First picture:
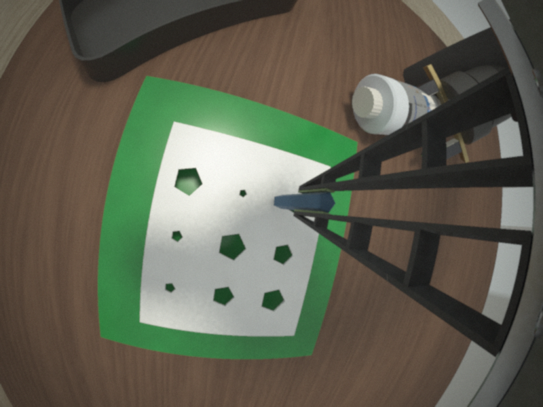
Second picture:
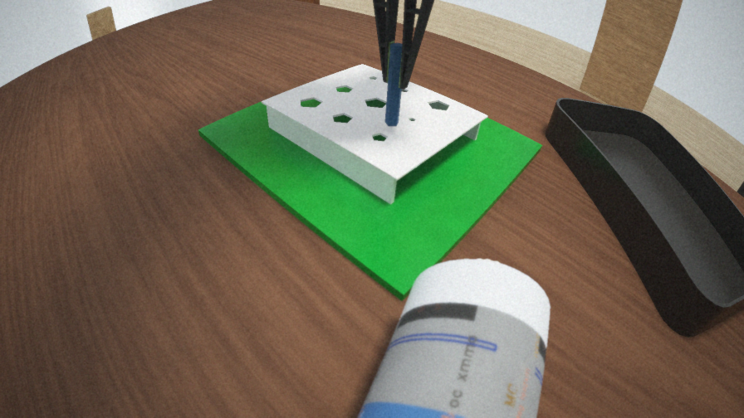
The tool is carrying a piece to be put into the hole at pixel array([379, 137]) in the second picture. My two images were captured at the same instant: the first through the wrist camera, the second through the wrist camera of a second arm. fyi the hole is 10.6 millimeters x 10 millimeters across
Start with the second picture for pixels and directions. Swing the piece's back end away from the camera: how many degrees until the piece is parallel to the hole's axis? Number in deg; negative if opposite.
0
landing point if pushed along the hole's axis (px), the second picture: (391, 130)
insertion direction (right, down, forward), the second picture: [-0.04, 0.71, 0.70]
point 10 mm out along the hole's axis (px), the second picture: (380, 123)
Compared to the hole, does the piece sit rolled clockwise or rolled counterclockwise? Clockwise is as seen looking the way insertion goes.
counterclockwise
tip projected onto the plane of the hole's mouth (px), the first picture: (276, 201)
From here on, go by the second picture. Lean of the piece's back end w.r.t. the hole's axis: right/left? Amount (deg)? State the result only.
1 deg left
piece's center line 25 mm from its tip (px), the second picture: (394, 89)
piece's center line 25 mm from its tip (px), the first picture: (296, 201)
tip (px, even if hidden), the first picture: (279, 201)
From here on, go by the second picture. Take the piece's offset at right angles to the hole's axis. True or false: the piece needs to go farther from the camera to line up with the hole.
False
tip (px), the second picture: (391, 124)
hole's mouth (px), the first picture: (293, 204)
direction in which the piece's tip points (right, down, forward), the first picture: [-0.32, -0.01, 0.95]
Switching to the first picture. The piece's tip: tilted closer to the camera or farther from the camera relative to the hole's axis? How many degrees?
0 deg
